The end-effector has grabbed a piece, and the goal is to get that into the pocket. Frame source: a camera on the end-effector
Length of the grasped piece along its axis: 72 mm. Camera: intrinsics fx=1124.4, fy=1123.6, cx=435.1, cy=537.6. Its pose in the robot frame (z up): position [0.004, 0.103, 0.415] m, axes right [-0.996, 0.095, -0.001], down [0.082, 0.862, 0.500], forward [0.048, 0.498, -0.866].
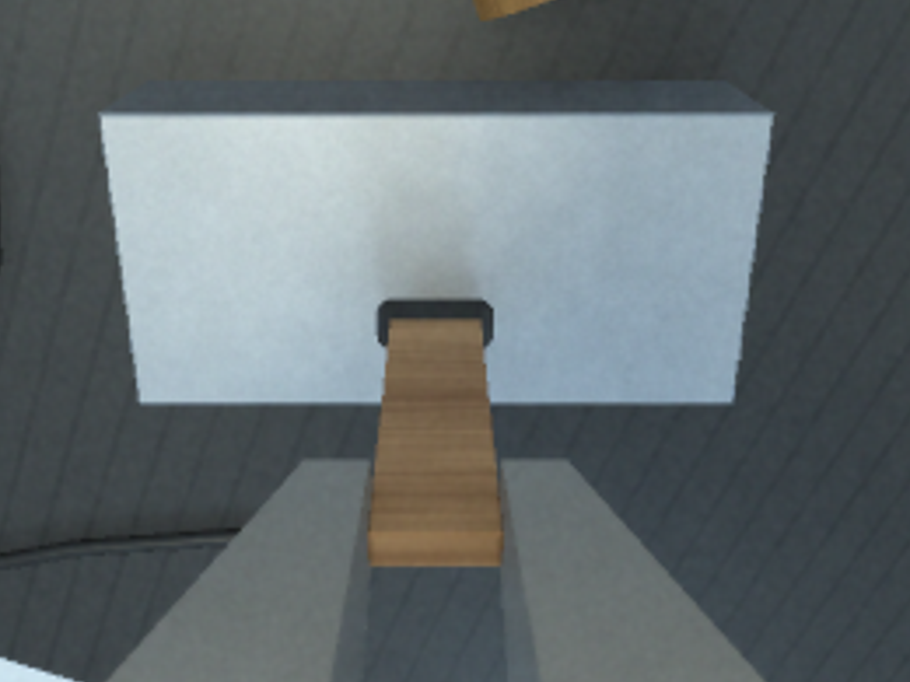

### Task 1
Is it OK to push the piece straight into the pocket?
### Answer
Yes. It's lined up and straight, so guide it straight in.

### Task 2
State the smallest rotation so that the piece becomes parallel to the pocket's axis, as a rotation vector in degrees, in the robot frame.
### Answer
[0, 0, 0]

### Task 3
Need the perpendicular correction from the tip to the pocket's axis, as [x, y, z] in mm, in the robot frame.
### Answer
[0.0, -0.7, 0.0]

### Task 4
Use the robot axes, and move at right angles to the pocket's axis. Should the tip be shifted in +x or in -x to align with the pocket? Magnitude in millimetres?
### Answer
0 mm

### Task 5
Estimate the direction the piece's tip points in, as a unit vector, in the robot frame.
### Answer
[0.00, 0.00, -1.00]
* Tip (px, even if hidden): (435, 332)
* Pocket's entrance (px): (435, 325)
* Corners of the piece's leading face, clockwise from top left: (393, 321), (477, 321), (477, 342), (393, 342)
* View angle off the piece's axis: 19.6°
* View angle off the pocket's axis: 19.3°
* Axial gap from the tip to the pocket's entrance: 1 mm
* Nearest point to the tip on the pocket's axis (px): (435, 328)
